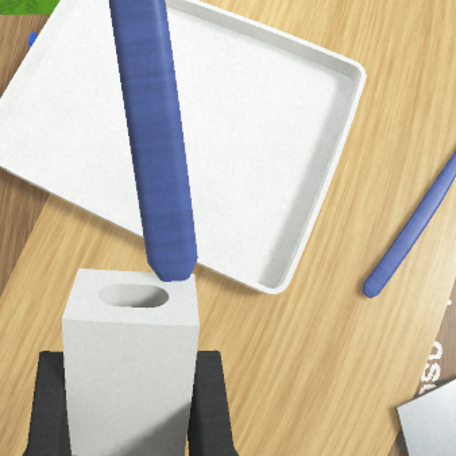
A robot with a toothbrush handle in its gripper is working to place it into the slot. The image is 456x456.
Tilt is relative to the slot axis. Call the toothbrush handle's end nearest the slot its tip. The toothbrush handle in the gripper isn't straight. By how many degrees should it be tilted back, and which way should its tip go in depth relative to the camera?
2°, tip away from the camera

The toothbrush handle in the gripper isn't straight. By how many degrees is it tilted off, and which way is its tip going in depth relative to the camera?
2°, tip toward the camera

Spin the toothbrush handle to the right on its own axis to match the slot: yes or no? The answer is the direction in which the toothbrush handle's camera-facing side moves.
yes

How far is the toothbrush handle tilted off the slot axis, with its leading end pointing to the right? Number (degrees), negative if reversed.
10

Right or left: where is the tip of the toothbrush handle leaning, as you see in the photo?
right

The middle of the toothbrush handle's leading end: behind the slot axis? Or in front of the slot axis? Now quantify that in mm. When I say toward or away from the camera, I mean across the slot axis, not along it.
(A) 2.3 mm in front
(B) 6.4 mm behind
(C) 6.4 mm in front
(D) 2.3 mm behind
B

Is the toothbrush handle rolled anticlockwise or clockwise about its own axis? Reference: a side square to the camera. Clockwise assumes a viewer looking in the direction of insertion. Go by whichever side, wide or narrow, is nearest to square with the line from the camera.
clockwise

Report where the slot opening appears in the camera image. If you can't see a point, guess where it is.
[133, 295]

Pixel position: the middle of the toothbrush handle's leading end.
[174, 277]

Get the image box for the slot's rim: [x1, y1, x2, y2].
[98, 283, 168, 307]

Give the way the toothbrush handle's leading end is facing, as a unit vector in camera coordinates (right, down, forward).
[0.14, 0.97, 0.19]

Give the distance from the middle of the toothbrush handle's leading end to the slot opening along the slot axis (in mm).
0.7

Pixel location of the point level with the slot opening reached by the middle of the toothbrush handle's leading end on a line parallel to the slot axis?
[174, 280]

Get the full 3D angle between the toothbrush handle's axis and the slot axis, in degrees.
10
